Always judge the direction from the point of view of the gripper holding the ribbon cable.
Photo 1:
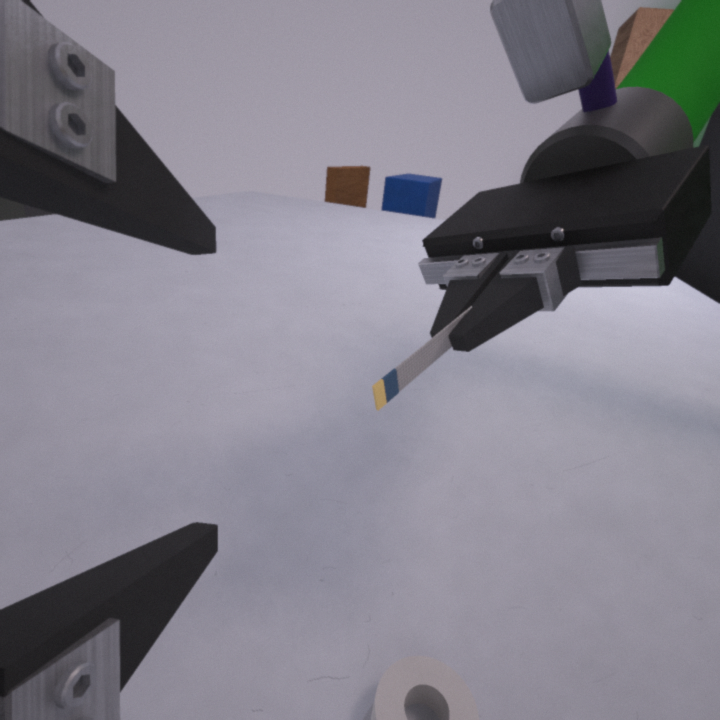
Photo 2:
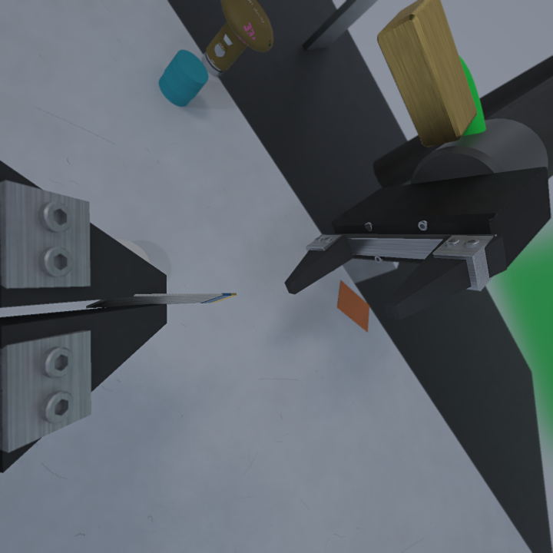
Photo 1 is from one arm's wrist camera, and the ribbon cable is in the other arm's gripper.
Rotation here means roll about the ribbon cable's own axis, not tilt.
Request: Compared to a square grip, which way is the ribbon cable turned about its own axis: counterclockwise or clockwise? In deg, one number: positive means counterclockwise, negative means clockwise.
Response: 17.7
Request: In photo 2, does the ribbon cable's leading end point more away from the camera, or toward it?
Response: Away
